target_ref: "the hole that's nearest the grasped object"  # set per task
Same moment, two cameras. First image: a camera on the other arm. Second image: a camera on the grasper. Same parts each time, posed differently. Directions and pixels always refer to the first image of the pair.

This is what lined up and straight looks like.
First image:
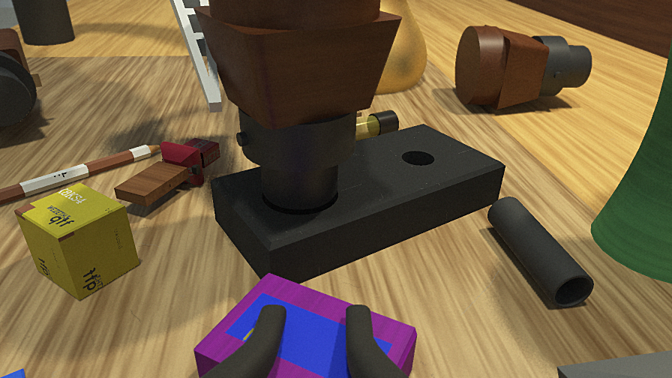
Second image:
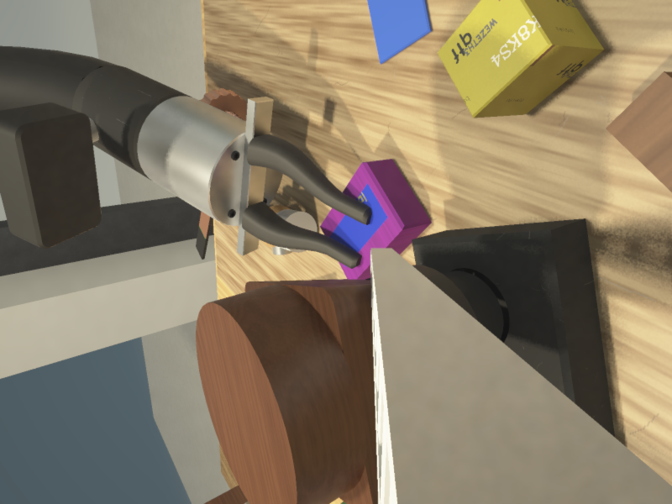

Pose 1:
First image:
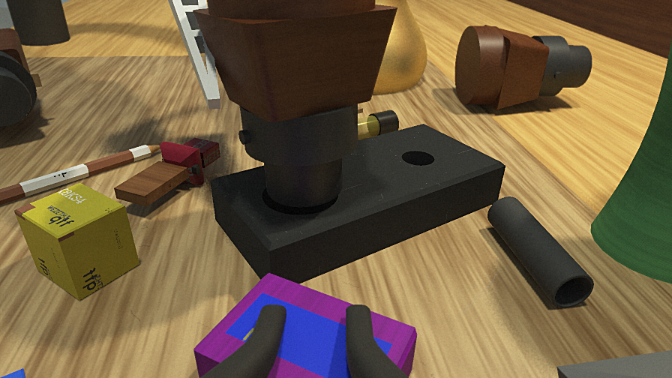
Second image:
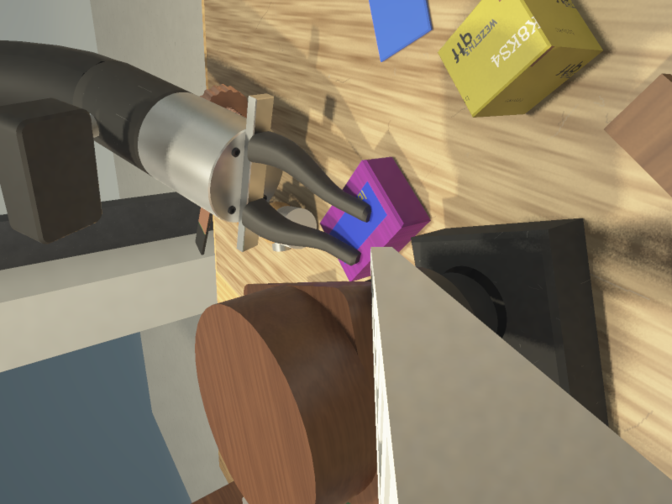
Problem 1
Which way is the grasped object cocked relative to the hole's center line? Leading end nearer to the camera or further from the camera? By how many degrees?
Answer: nearer, 4 degrees
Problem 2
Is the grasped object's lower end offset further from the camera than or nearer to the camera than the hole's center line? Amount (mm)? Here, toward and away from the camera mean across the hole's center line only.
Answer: nearer, 0.9 mm
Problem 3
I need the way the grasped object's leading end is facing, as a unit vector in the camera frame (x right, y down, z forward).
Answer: [0.02, 0.89, 0.46]

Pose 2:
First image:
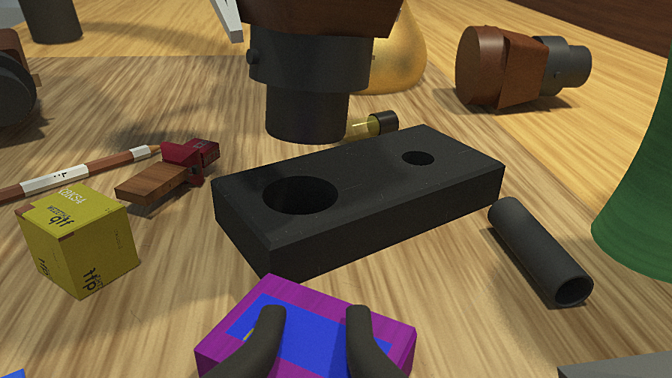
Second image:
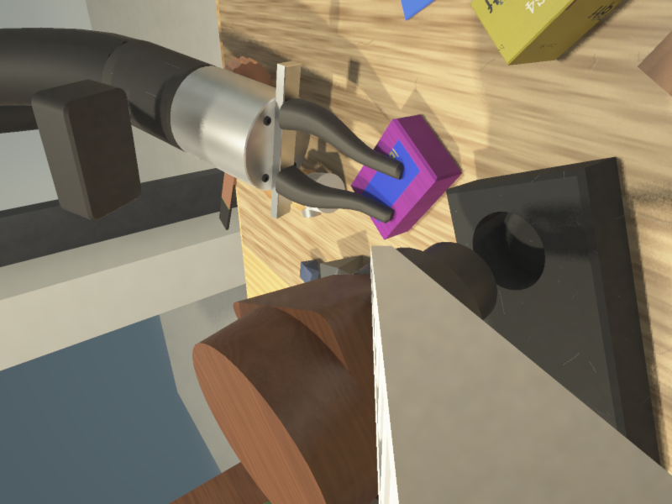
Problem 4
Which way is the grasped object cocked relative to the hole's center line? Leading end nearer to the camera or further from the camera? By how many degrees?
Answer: nearer, 8 degrees
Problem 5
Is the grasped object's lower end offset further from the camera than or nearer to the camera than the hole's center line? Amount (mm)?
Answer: further, 0.4 mm
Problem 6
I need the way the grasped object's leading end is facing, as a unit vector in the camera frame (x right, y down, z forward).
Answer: [-0.10, 0.92, 0.38]
